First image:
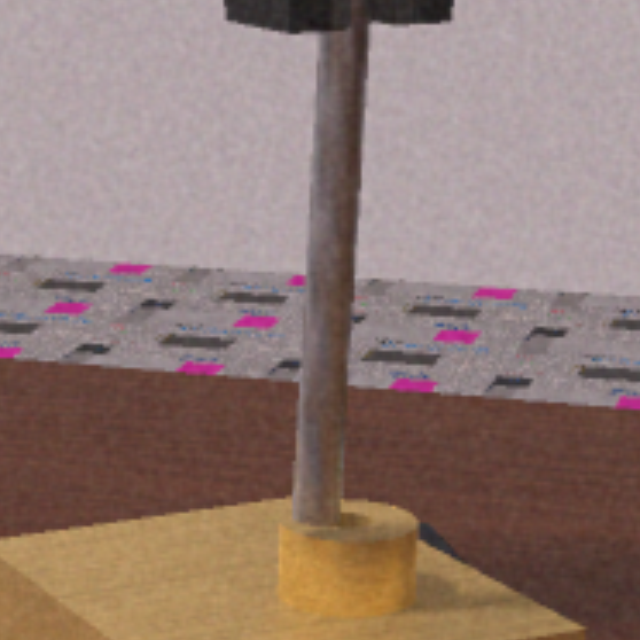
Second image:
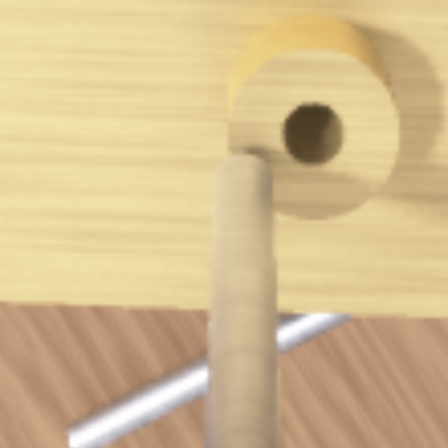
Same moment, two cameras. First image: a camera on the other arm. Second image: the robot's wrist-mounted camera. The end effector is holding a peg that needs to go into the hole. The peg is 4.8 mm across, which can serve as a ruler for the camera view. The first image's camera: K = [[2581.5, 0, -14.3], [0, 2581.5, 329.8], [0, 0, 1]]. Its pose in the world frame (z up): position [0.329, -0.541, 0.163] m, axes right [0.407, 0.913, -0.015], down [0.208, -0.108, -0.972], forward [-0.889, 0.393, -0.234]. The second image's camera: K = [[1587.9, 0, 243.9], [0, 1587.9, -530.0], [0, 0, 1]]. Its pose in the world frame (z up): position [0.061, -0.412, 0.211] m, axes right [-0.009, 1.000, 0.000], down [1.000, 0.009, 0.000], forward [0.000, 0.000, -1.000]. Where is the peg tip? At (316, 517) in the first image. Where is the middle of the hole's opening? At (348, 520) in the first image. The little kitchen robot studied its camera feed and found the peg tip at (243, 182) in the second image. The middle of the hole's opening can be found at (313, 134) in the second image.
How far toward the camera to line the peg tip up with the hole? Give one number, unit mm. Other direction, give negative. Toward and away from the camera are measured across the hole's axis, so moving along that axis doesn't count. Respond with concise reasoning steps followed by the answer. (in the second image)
The second image: tip at (243, 182), hole at (313, 134)
The first image: tip at (316, 517), hole at (348, 520)
Let g be the gap along the axis, d the offset away from the second image's camera, and s the offset to the right in the second image
s ≈ -5.8 mm
In the second image it looks 3.0 mm out along the axis: 0.39 g + 0.92 d + 0.05 s = 3.0
In the first image it looks 0.2 mm out along the axis: 0.95 g - 0.25 d + 0.18 s = 0.2
Solving: g = 2.0 mm, d = 2.7 mm
So: 2.7
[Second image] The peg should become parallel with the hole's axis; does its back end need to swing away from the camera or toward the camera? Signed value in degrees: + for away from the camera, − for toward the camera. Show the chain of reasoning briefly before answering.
Tip at (243, 182)
30 mm back along its center line: (243, 436)
If it were straight, that would be at (242, 401)
The difference has a component of 35.5 px away from the camera
At about 16.32 px/mm, that's 35.5 / 16.32 = 2.2 mm
Its back end leans asin(2.2 / 30) = 4° that way, so its tip points toward the camera
So: -4
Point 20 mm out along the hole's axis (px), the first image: (351, 329)
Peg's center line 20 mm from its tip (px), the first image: (327, 325)
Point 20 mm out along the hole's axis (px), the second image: (326, 255)
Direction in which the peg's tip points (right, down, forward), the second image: [0.00, -0.07, 1.00]
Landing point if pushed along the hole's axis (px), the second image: (243, 171)
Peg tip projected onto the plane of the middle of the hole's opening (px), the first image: (315, 536)
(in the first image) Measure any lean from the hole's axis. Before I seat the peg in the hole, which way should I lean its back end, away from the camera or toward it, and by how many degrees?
Away from the camera, by 3 degrees.
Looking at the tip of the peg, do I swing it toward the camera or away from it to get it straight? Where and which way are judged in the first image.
Toward
